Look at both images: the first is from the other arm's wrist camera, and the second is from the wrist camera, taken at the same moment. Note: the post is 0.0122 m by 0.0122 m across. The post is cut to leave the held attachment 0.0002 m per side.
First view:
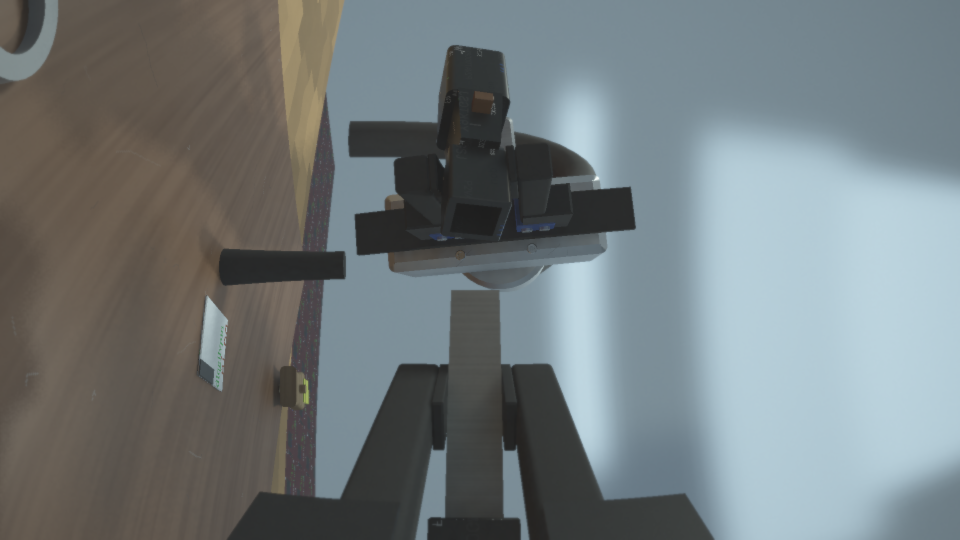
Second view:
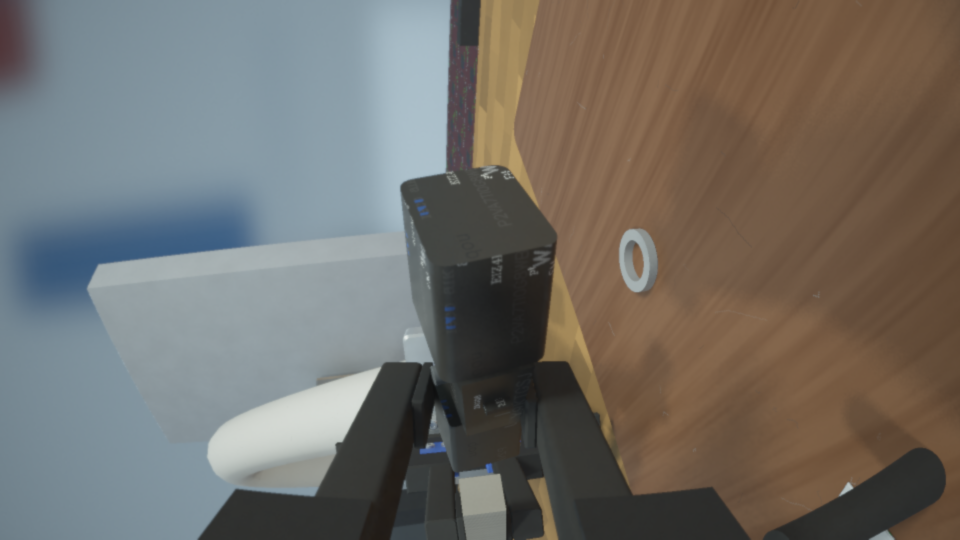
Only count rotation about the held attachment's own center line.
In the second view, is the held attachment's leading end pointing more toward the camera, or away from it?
Away
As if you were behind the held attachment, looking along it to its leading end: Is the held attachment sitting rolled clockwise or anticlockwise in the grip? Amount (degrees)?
Anticlockwise, 18°
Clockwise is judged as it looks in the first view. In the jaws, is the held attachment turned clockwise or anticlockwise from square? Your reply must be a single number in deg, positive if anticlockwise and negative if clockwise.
-18
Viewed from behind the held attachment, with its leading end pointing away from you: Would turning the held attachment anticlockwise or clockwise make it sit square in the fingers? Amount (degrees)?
Clockwise, 18°
